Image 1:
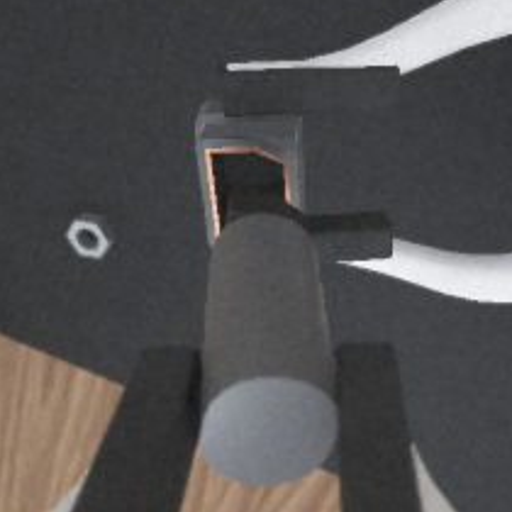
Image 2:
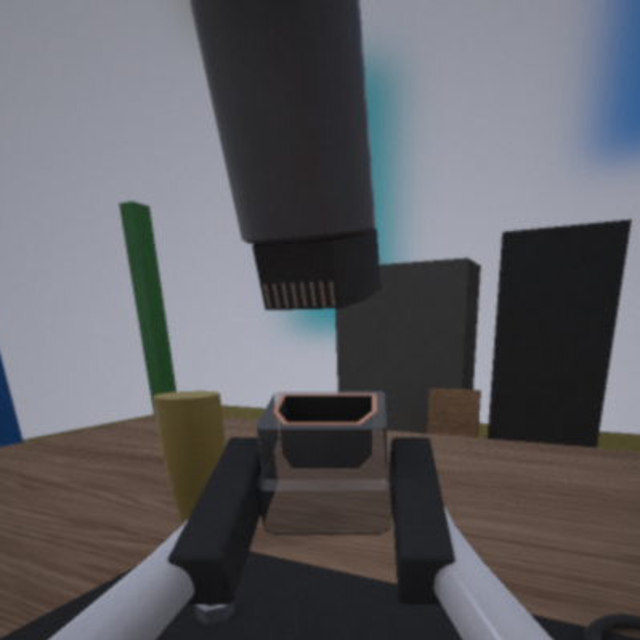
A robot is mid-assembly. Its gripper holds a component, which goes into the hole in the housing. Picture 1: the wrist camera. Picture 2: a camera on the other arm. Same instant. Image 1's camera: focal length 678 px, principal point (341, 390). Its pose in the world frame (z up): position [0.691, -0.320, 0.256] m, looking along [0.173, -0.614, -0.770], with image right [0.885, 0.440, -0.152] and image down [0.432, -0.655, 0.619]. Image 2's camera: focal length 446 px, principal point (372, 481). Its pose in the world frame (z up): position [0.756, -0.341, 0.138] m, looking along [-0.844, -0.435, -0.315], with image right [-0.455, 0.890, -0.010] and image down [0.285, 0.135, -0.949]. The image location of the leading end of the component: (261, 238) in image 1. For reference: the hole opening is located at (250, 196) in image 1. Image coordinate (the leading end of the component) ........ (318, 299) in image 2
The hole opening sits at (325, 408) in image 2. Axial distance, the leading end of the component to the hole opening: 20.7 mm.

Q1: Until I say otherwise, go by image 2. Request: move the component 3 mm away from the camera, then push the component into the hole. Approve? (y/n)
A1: No. Swing the component's rear end 5° right, pivoting on its leading end. Roll it 16° counterclockwise, as seen from its rear end. Then make that move, and slide it straight in.
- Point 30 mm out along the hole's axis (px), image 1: (243, 263)
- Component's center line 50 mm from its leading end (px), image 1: (269, 433)
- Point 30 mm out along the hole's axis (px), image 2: (316, 236)
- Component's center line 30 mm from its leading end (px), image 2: (284, 61)
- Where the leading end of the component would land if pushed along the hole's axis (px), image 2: (325, 413)
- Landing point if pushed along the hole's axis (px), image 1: (264, 195)

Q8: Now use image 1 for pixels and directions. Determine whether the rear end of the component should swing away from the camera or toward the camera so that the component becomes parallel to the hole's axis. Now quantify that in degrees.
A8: Toward, 4°
